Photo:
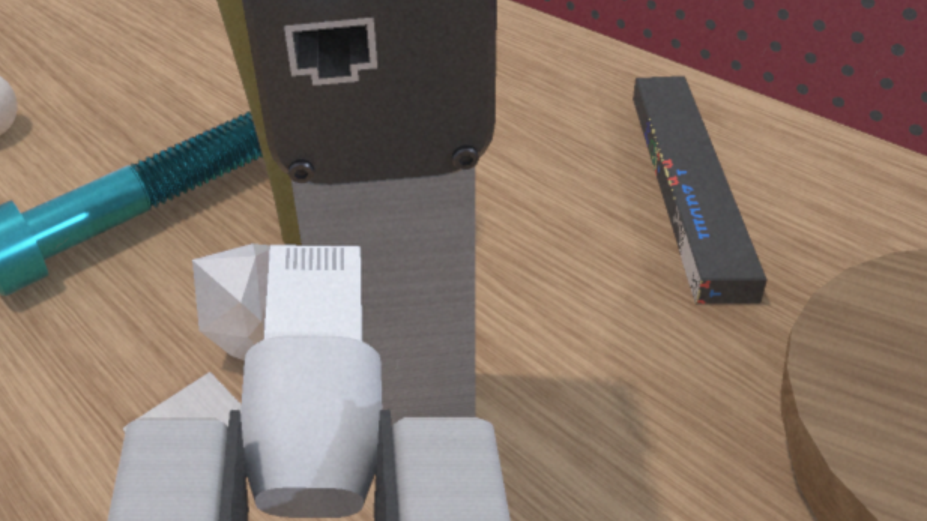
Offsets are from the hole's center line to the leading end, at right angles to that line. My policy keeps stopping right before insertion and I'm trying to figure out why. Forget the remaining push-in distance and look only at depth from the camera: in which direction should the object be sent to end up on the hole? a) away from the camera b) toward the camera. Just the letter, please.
b
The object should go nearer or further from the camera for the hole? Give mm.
Nearer, 8.3 mm.
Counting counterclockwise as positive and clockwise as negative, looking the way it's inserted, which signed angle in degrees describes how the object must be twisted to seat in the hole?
6°
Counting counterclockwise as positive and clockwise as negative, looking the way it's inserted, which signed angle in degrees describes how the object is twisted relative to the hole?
-6°
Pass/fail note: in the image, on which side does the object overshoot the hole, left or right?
Left
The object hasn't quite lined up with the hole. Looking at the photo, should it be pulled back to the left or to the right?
It should be pulled back to the right.
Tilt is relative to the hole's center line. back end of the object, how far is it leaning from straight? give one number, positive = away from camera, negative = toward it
+11°
